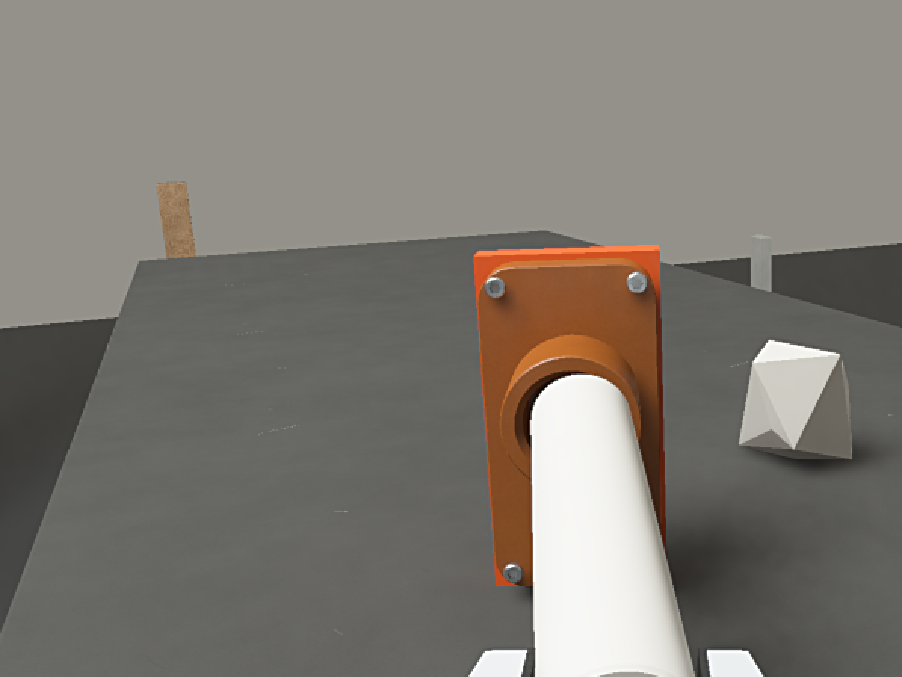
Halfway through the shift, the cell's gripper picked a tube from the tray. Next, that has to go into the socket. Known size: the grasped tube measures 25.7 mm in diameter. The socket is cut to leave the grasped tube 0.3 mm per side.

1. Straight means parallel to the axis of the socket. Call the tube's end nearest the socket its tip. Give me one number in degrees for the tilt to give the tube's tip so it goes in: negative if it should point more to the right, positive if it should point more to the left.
-5.3°
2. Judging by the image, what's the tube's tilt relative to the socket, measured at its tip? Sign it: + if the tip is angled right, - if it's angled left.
-5.3°
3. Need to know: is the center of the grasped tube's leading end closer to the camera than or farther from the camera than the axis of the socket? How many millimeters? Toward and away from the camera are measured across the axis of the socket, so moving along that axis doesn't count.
4.3 mm closer
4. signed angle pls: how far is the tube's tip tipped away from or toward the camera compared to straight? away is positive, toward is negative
-6.8°
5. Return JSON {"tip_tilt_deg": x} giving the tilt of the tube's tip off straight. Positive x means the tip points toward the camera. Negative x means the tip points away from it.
{"tip_tilt_deg": 6.8}
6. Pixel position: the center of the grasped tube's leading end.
(581, 420)
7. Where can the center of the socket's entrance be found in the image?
(570, 425)
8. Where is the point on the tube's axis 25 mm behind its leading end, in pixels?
(587, 465)
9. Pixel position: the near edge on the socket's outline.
(575, 378)
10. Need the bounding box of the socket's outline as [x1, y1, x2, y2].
[521, 378, 619, 471]
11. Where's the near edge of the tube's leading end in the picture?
(586, 374)
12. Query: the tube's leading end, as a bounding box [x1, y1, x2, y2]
[531, 375, 630, 465]
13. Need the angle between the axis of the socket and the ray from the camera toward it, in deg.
17.6
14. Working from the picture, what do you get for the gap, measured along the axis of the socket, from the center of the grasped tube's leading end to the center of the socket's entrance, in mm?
9.0
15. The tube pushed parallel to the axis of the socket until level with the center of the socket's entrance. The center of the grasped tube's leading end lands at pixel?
(582, 410)
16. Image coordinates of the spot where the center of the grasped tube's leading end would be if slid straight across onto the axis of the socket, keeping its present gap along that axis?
(569, 435)
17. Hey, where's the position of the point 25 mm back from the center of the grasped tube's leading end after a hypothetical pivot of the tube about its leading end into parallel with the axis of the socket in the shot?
(578, 452)
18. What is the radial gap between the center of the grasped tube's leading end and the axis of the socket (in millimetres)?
5.1
